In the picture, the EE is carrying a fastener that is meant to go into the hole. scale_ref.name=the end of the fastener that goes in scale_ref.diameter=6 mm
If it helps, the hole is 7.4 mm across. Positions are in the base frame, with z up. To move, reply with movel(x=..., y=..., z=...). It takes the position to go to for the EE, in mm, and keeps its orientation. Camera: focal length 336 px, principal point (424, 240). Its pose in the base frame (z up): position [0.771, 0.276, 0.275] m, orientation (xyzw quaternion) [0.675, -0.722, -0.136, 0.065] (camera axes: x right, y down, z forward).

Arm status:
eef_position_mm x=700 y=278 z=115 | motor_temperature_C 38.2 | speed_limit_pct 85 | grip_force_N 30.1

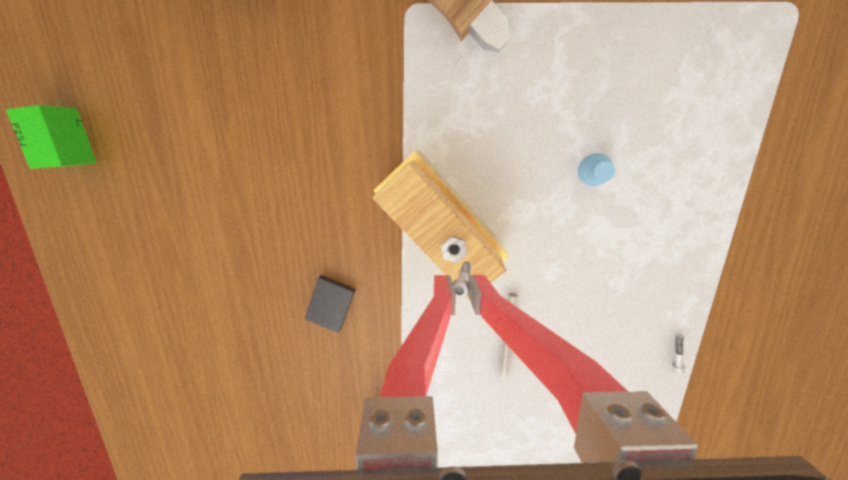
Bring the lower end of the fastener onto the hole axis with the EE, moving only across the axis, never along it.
movel(x=704, y=286, z=115)
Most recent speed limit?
85%
